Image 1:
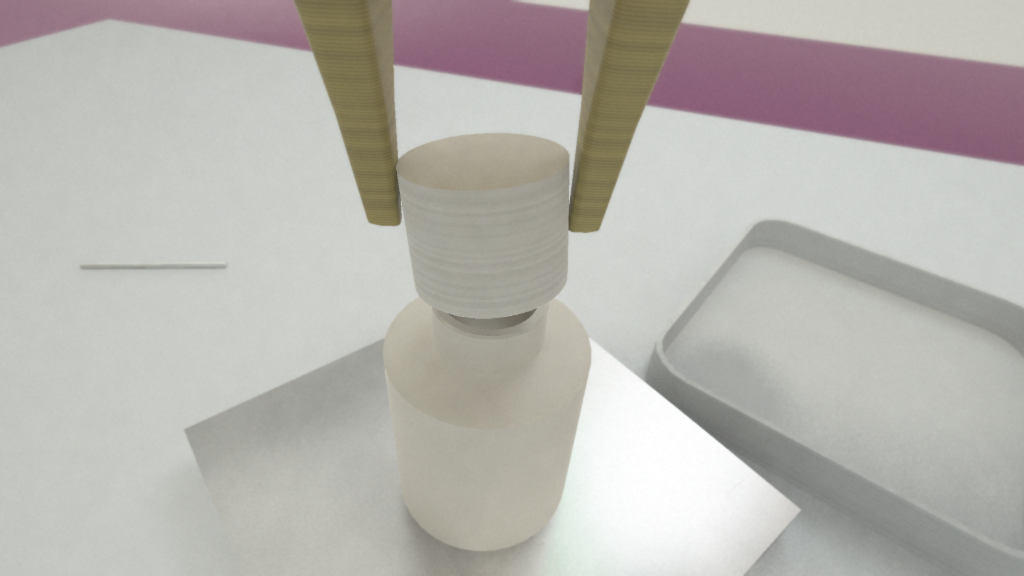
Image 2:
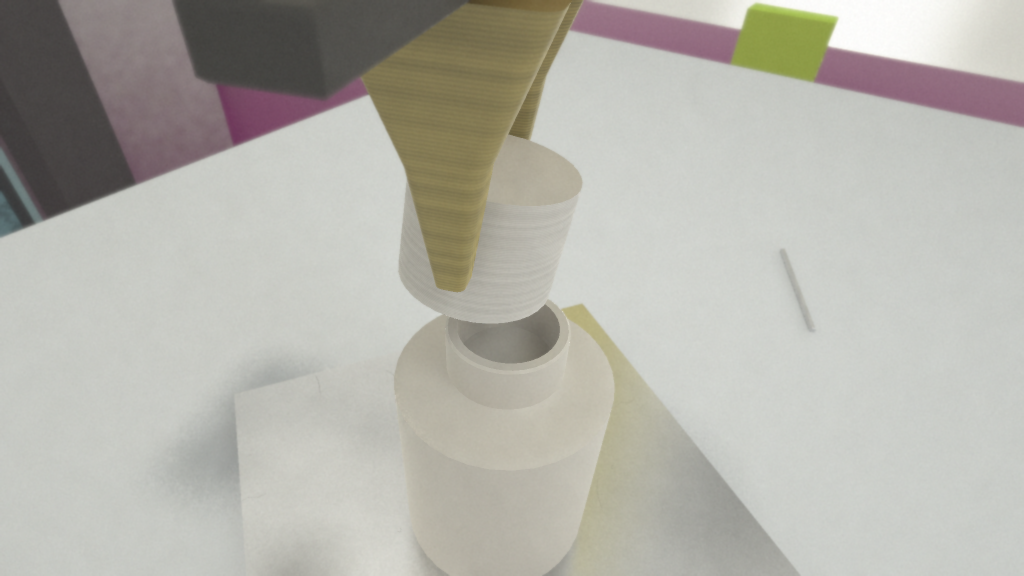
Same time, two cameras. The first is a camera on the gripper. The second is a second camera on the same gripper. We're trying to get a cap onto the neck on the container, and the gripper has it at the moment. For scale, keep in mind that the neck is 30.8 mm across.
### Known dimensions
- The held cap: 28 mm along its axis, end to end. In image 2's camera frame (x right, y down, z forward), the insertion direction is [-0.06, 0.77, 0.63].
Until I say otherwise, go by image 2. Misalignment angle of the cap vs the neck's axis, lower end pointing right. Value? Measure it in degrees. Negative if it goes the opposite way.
-8

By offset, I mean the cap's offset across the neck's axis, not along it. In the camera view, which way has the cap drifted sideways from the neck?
To the left

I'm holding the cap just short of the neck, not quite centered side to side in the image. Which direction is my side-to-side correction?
Rightward.

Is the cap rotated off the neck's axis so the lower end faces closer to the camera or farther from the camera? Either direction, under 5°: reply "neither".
neither

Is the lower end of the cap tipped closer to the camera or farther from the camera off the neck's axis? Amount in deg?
4° closer

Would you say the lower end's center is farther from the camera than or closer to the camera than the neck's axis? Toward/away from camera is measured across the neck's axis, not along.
farther

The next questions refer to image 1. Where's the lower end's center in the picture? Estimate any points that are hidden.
(491, 275)

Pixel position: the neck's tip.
(490, 296)

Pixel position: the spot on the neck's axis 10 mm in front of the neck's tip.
(491, 265)

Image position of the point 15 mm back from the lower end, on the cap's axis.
(487, 215)

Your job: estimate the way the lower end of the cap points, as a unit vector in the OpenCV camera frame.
[0.04, 0.85, 0.53]

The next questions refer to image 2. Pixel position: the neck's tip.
(508, 325)

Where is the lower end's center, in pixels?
(475, 274)

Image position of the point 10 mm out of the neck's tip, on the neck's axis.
(510, 293)

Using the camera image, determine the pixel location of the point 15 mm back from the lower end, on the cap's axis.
(486, 218)

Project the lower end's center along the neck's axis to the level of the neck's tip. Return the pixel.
(474, 317)

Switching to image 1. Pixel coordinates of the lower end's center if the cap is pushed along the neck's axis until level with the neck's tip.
(489, 318)

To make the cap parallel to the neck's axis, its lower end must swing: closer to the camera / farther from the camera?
farther

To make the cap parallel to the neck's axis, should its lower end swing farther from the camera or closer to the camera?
farther
